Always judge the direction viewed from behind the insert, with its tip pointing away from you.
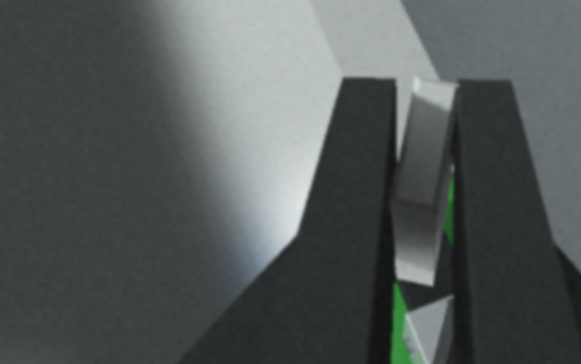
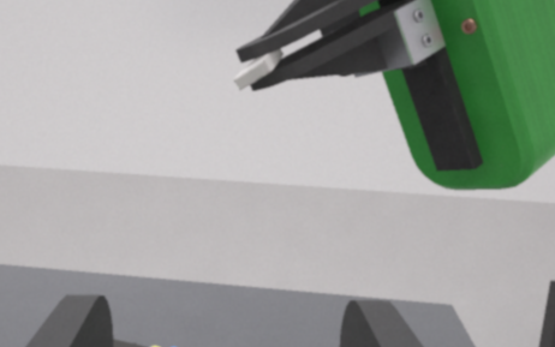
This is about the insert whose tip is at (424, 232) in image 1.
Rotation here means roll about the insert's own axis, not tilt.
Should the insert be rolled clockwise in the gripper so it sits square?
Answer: no
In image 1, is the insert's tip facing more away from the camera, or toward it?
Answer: away
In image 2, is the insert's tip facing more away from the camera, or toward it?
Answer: toward
